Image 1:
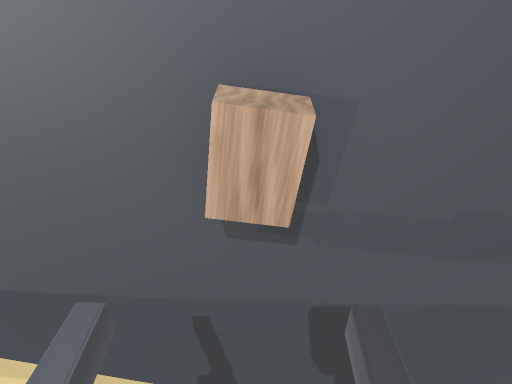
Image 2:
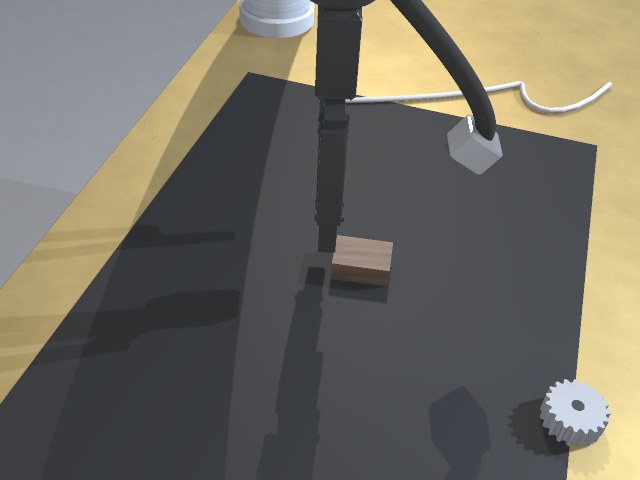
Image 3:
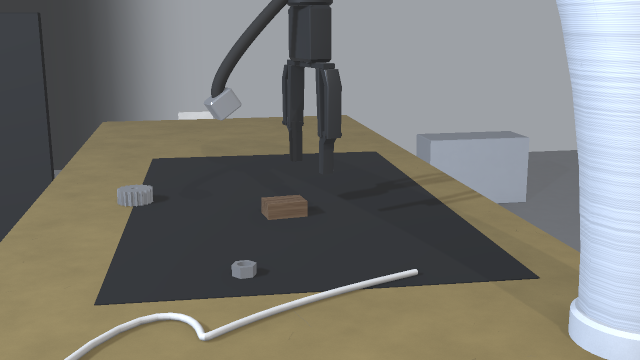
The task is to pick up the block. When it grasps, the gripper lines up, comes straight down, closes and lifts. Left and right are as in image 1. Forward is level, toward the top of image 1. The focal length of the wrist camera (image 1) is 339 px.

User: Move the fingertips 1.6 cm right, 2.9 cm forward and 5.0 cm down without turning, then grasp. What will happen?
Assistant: It's held firmly, and lifts cleanly.
